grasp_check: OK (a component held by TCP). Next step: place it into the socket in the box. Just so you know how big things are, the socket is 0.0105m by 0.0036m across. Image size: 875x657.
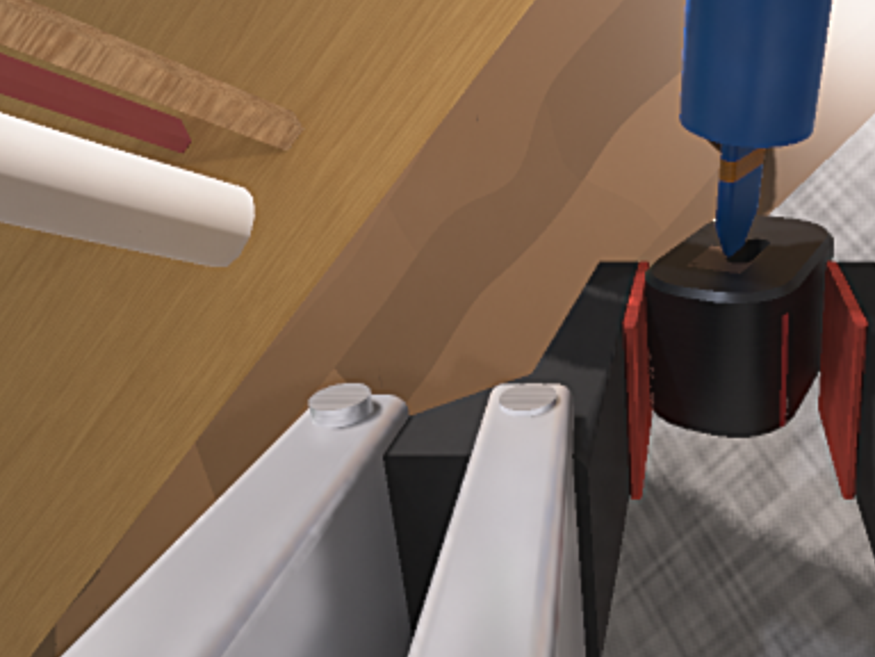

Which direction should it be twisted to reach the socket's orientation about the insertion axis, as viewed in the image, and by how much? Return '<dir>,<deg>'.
counterclockwise,8
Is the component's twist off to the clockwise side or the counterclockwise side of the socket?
clockwise
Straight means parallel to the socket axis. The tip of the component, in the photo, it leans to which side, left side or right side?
left
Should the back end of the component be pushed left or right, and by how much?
Left, 5°
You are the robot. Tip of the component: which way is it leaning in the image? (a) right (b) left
b
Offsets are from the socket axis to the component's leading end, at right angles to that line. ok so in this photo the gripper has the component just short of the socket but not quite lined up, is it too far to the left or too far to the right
too far to the left
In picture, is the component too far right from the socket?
No
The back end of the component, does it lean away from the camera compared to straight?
No
